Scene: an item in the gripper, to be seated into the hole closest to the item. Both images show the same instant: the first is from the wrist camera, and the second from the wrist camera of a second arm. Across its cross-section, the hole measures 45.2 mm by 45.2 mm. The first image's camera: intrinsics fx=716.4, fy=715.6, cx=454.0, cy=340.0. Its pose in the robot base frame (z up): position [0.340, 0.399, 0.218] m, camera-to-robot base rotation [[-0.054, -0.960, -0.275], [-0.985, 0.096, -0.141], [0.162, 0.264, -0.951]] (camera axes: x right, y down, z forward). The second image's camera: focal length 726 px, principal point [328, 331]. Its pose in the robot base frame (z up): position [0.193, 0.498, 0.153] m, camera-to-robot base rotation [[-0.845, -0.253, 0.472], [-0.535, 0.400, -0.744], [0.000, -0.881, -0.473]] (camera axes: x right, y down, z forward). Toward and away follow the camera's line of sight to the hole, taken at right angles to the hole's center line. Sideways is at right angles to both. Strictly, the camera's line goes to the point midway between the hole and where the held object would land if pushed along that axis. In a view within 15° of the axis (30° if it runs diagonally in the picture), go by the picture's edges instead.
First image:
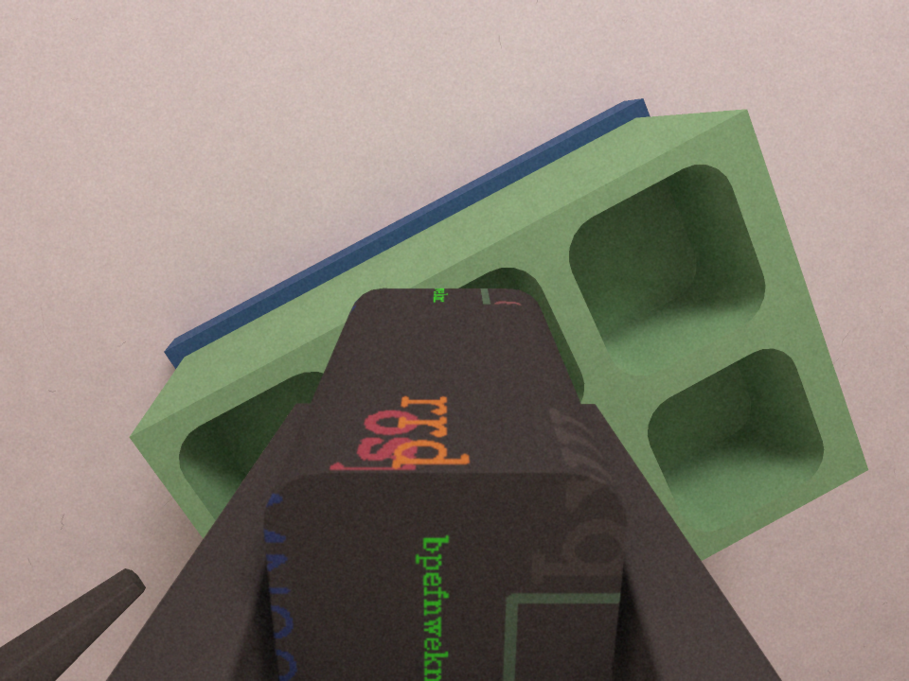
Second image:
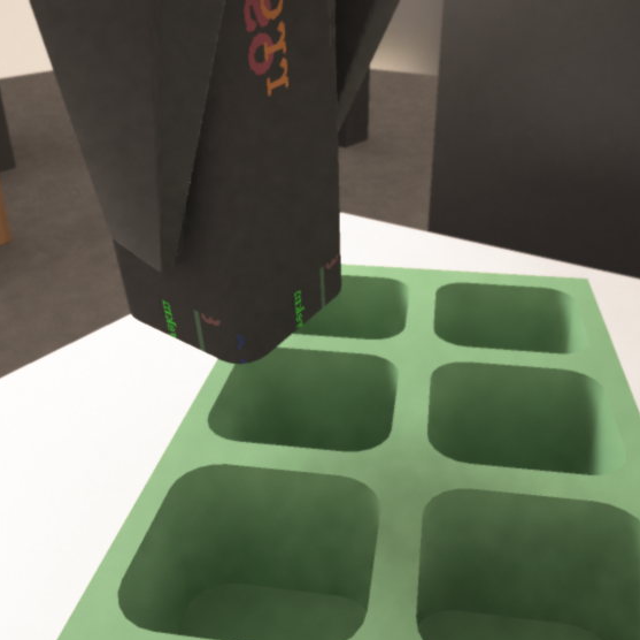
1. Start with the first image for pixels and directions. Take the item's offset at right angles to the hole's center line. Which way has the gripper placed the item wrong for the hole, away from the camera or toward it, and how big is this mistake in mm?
Toward the camera, 15 mm.
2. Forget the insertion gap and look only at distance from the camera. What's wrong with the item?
Too close to the camera.
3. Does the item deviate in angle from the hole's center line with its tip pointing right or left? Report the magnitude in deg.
right, 10 degrees
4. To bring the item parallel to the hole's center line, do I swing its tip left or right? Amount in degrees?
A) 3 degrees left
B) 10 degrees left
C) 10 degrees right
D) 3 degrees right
B
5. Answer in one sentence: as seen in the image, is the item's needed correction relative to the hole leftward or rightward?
Its needed correction is rightward.
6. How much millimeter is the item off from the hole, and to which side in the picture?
8 mm to the left
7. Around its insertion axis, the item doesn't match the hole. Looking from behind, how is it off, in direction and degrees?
Clockwise by 27°
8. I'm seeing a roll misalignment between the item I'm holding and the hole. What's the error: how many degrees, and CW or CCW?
27° CW
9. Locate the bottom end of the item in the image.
[446, 379]
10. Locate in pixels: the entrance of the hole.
[483, 373]
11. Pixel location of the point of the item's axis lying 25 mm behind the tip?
[446, 435]
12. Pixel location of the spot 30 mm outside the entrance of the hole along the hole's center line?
[511, 417]
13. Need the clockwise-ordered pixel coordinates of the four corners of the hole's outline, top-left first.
[360, 340], [525, 252], [596, 404], [443, 486]
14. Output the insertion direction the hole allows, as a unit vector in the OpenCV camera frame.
[-0.16, -0.26, 0.95]
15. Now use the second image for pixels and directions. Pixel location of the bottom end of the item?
[237, 297]
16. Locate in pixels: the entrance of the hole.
[307, 393]
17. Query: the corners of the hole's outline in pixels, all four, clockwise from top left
[245, 344], [401, 356], [388, 455], [196, 437]
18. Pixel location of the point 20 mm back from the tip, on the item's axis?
[227, 220]
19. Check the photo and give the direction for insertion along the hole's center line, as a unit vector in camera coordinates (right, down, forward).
[0.00, 0.88, 0.47]
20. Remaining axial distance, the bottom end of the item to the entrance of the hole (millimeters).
30 mm
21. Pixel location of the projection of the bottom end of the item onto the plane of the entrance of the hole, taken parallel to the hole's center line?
[244, 406]
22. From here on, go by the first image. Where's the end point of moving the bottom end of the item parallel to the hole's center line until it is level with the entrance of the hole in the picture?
[427, 340]
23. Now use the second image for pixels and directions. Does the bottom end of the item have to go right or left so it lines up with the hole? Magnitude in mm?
right, 16 mm
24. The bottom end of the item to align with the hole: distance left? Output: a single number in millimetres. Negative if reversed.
-16
